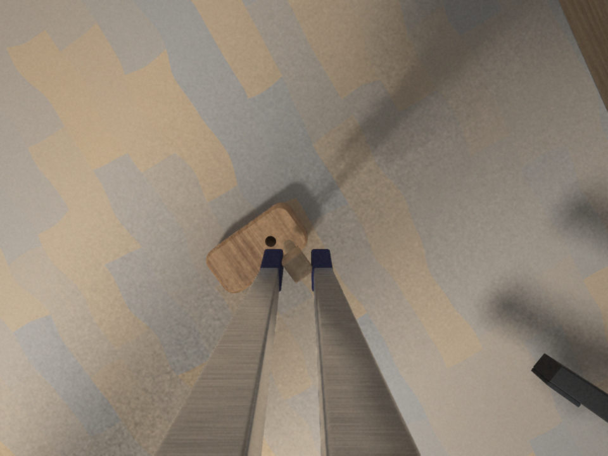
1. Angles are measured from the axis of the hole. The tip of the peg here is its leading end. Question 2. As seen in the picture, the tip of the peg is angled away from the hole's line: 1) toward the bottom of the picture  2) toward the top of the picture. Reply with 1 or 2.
1
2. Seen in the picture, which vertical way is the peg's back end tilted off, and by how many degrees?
Up, 3°
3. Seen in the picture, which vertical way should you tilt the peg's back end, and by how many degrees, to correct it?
Down, 3°
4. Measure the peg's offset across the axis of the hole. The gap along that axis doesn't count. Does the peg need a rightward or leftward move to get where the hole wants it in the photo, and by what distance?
Leftward, 12.1 mm
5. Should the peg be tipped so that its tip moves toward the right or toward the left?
Its tip should move toward the right.
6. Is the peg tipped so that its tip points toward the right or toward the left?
Its tip points toward the left.
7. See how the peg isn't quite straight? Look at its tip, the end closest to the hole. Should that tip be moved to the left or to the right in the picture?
Right
